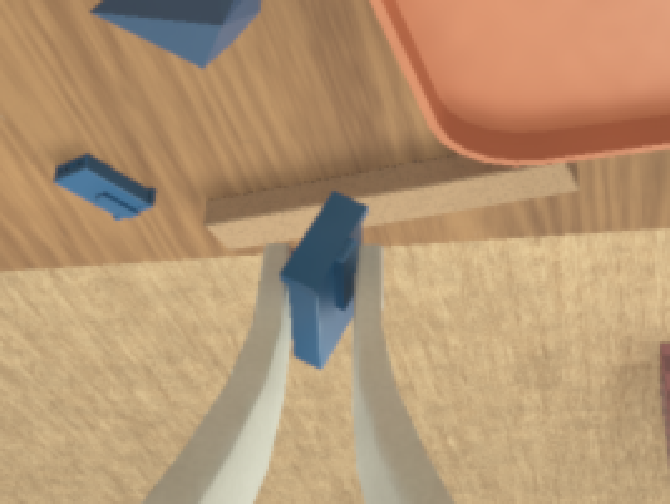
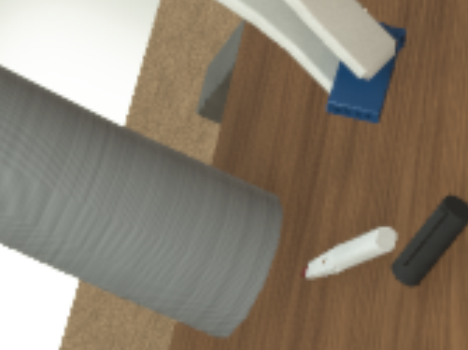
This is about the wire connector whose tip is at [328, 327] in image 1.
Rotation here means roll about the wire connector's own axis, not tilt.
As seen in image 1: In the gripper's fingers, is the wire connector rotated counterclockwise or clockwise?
clockwise
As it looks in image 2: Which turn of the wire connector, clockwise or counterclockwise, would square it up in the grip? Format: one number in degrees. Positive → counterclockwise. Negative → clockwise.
-27
